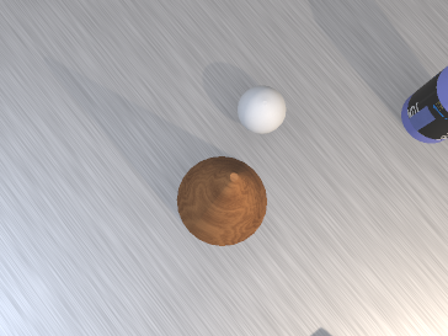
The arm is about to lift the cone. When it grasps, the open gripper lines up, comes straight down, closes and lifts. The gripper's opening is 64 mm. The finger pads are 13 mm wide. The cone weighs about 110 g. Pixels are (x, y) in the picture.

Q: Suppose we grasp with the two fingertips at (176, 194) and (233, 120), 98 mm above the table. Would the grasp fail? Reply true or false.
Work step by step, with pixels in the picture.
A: Way in: clear.
Between the pads: nothing. They close 9 mm to the side of it.
Answer: true
